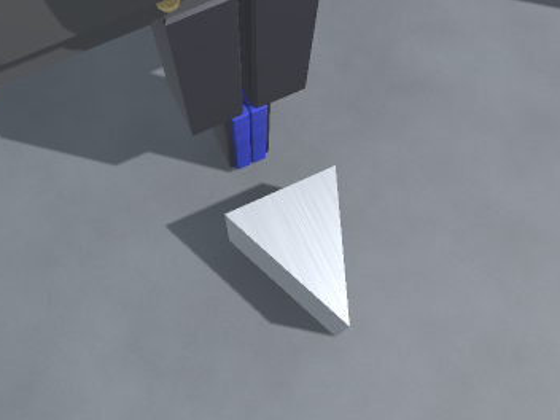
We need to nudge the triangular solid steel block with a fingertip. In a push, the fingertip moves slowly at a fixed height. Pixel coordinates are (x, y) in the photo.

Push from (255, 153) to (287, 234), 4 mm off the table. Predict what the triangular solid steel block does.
It slides along with almost no turn.
